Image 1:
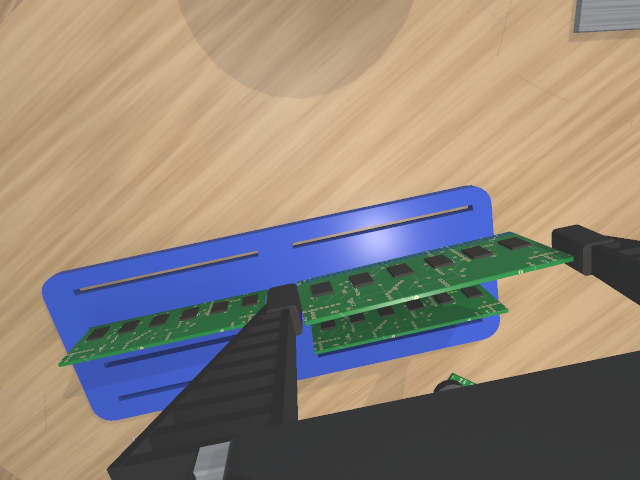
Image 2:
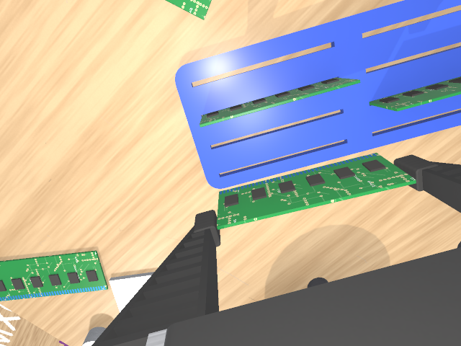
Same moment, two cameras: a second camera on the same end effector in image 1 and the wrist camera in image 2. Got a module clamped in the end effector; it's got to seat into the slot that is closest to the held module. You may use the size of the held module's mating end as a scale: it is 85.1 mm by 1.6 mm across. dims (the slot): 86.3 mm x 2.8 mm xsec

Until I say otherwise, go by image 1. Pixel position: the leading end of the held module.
[405, 257]
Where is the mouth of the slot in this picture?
[382, 226]
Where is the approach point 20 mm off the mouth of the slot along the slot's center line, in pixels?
[393, 239]
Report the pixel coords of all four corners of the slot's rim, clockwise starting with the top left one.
[293, 242], [470, 205], [471, 210], [294, 248]
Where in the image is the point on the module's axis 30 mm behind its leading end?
[435, 284]
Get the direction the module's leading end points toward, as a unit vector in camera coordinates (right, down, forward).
[-0.12, -0.24, 0.96]
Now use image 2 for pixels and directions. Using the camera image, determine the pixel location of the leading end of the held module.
[295, 173]
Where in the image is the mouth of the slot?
[282, 158]
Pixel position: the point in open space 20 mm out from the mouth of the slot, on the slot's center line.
[289, 168]
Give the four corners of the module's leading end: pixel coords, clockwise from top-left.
[222, 190], [372, 153], [372, 156], [223, 193]
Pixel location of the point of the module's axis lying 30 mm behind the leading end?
[310, 200]
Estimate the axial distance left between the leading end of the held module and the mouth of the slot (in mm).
36 mm
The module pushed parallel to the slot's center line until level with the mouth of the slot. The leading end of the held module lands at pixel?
[281, 154]
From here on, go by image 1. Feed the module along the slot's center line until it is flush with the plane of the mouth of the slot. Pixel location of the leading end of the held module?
[383, 232]
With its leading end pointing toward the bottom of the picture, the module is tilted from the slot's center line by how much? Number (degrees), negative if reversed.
3
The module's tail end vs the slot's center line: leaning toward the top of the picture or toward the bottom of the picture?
up
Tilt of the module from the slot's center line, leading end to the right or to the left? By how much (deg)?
left, 2°
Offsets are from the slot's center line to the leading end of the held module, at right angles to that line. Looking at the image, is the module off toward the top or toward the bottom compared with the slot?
It's off toward the bottom of the image.
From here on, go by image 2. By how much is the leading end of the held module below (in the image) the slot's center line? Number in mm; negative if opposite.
-3
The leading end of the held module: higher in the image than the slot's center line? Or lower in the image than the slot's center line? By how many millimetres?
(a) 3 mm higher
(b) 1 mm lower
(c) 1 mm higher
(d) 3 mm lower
a
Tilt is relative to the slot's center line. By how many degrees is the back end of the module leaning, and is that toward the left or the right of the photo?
2°, toward the left.
